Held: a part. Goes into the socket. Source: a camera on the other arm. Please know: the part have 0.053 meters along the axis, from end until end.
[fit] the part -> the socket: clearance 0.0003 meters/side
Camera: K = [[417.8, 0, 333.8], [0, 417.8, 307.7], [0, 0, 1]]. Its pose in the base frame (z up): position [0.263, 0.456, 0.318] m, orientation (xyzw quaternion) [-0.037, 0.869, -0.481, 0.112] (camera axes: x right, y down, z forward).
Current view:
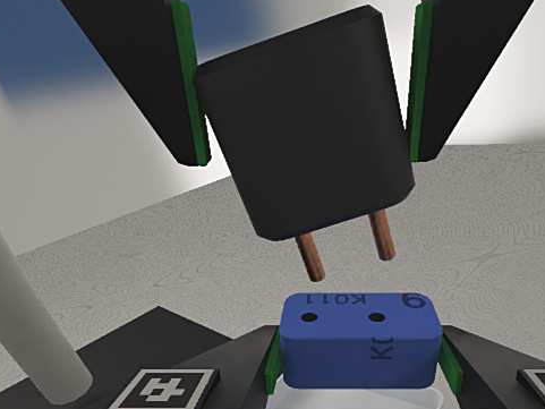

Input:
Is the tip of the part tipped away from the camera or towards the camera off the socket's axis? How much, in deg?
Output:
1° away
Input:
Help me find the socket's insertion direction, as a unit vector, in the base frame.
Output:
[0.16, 0.03, -0.99]
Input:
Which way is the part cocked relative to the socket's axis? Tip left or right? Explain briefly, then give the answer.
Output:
Tip at [352, 268]
50 mm back along its center line: [287, 54]
If it were straight, that would be at [358, 42]
The difference has a component of 70.9 px left
At about 4.97 px/mm, that's 70.9 / 4.97 = 14.3 mm
Its tail end leans asin(14.3 / 50) = 17° that way, so its tip points right
=> Right
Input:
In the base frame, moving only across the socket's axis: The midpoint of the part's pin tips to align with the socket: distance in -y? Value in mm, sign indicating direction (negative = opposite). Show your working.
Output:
Move right ≈ -2.4 mm, along [-0.98, -0.14, -0.16]
Move away from the camera ≈ -0.1 mm, along [0.14, -0.99, 0.00]
y: -2.4 × -0.14 + -0.1 × -0.99 = 0.4 mm
=> -0.4
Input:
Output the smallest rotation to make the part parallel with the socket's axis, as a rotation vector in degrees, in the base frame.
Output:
[3, -16, 0]
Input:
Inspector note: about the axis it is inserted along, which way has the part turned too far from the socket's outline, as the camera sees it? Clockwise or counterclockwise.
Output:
counterclockwise
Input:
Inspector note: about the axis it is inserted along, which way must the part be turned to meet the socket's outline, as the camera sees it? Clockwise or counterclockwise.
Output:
clockwise
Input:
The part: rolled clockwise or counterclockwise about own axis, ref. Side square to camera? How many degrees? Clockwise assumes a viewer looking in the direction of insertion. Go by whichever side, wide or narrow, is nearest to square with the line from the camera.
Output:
1° clockwise
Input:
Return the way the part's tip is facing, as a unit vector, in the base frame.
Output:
[-0.12, -0.03, -0.99]
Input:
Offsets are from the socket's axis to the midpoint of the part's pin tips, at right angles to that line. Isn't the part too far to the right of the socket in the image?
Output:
Yes
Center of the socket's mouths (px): [343, 317]
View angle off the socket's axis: 57°
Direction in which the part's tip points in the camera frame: [0.29, 0.81, 0.51]
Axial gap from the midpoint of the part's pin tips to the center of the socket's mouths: 15.2 mm
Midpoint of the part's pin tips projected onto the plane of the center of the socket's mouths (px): [351, 317]
